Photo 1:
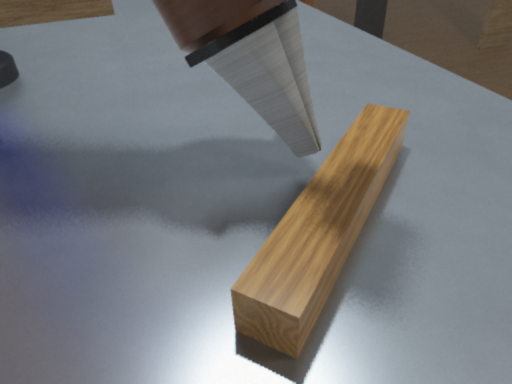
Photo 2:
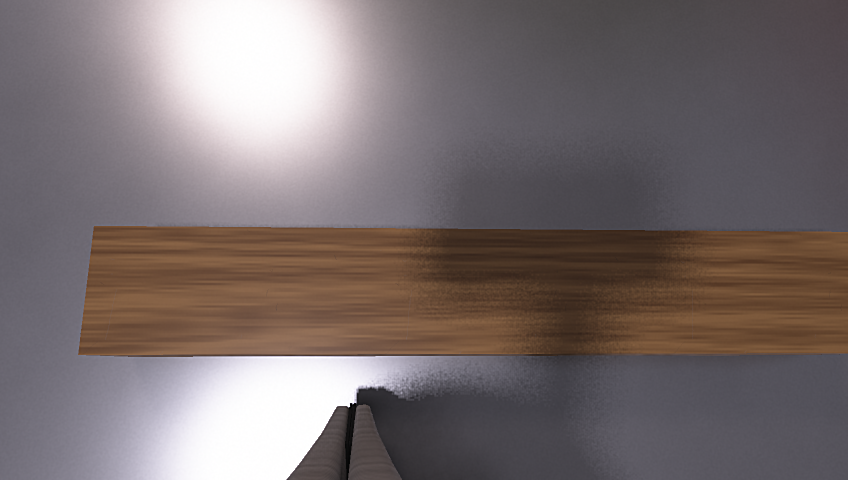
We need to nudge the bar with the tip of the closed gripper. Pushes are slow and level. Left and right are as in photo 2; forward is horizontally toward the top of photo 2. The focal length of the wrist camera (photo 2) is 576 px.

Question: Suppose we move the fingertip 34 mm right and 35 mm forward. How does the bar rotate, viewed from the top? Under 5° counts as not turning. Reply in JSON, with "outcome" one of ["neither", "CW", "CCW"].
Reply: {"outcome": "CW"}

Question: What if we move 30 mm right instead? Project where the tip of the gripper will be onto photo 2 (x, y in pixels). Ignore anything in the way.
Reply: [480, 432]
